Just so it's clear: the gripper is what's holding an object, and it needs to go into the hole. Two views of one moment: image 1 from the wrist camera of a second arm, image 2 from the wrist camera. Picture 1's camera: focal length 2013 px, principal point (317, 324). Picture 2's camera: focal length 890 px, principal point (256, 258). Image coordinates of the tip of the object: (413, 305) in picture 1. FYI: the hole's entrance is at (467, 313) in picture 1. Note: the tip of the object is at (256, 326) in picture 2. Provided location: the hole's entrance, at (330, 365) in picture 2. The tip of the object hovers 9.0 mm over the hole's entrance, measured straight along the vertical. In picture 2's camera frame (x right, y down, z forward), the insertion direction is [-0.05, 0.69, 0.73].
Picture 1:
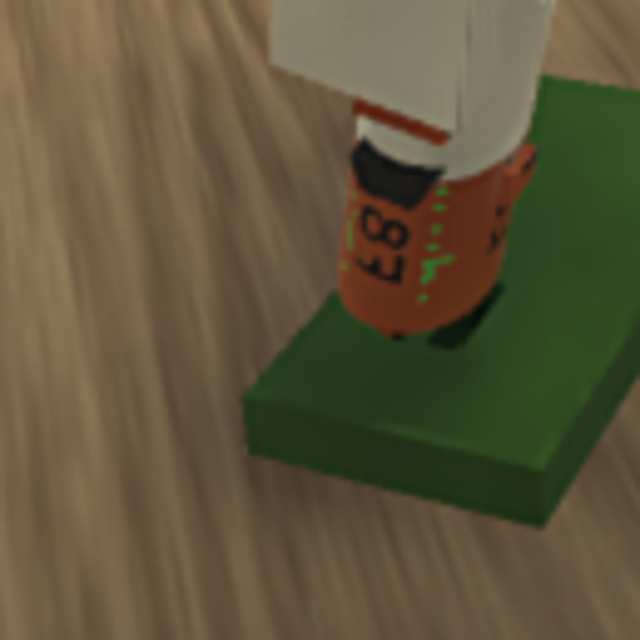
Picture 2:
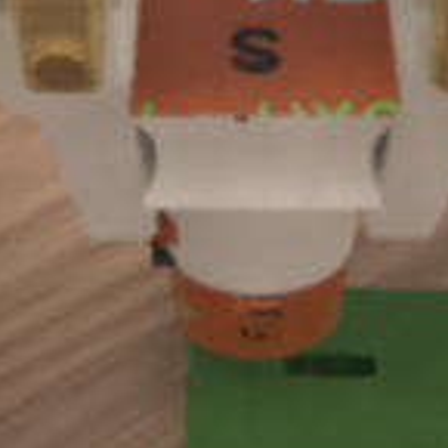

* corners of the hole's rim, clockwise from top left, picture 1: (475, 277), (509, 284), (458, 352), (423, 344)
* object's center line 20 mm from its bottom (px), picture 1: (437, 161)
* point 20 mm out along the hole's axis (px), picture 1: (461, 166)
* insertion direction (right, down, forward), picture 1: [0.08, 0.83, 0.55]
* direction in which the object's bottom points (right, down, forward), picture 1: [-0.10, 0.75, 0.65]
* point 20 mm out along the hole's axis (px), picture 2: (344, 285)
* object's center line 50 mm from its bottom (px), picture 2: (261, 123)
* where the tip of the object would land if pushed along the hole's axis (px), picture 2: (253, 360)
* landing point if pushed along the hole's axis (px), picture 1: (417, 370)
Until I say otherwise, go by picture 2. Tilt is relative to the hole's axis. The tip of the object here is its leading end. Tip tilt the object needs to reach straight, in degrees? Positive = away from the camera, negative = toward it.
-13°
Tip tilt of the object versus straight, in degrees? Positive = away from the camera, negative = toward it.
+13°
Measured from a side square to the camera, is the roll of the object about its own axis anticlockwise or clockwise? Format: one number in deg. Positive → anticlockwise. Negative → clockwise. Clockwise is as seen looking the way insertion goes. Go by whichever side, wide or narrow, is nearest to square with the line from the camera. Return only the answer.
2
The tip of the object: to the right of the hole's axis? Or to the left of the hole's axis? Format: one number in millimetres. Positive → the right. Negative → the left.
-12.8
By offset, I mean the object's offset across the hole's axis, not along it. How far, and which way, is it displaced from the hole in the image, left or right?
12.8 mm left
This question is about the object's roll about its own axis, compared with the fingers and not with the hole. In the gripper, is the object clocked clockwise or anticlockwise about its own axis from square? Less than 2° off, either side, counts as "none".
none
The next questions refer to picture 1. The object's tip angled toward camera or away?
away
